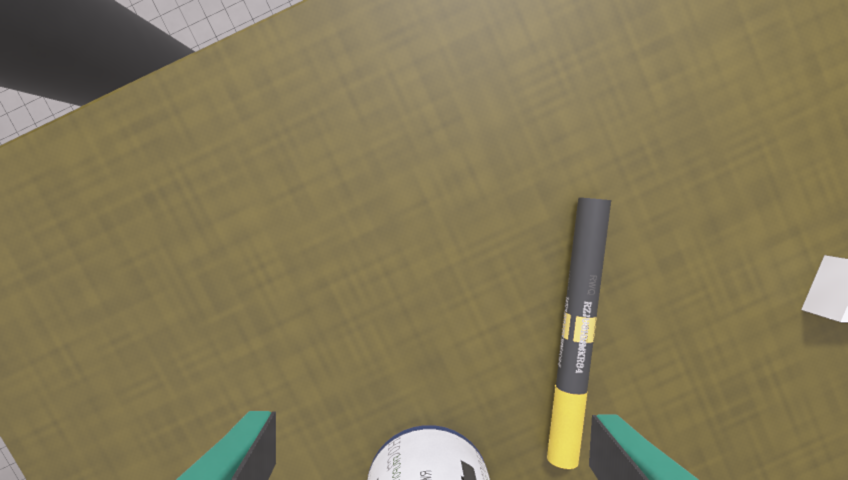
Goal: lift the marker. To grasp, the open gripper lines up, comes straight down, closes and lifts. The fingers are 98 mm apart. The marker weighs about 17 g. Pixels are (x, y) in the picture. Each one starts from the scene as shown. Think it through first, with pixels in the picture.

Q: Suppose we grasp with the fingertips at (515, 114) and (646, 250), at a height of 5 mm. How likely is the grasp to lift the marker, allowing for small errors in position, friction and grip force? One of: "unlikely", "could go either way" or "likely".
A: Way in: clear.
The fingers overlap it by 11 mm from their tips.
They only catch its edge, so the first finger pushes it aside.
Answer: unlikely

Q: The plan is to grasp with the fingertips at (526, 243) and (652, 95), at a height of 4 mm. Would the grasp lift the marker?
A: Way in: clear.
The fingers overlap it by 11 mm from their tips.
They only catch its edge, so the first finger pushes it aside.
Answer: No.

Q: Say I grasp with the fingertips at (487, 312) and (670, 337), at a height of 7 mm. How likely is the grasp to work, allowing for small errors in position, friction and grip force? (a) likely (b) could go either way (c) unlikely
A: Way in: clear.
The fingers overlap it by 9 mm from their tips.
Width at the pads: 16 mm
Once gripped, the pads press on it head-on.
Weight: about 17 g
Center of mass: (578, 333), 5 mm horizontally from the middle of where it's gripped
The pads can hold that.
Answer: a
